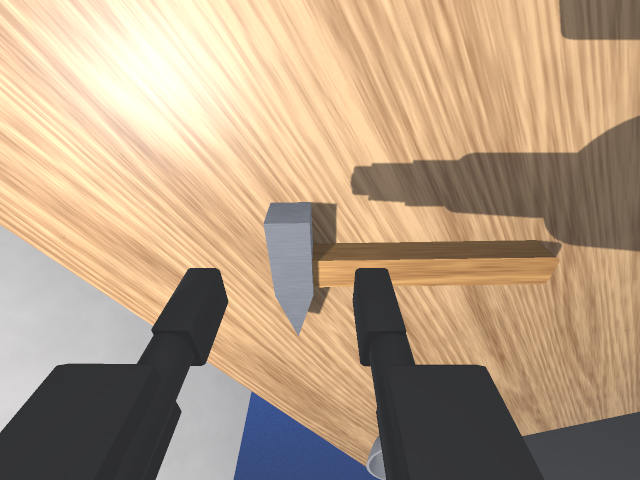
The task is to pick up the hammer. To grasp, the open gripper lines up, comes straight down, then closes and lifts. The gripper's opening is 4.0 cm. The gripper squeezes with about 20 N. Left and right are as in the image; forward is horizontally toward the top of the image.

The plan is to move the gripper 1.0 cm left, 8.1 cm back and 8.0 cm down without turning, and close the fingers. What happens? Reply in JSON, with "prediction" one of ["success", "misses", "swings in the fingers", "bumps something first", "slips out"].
{"prediction": "success"}

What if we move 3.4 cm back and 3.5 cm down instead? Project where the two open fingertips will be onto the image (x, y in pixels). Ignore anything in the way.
(259, 286) and (341, 286)

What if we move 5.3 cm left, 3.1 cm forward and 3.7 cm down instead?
(90, 149) and (201, 149)

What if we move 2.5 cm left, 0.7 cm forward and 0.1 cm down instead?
(138, 266) and (272, 266)

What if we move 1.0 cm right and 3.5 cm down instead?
(274, 227) and (370, 227)
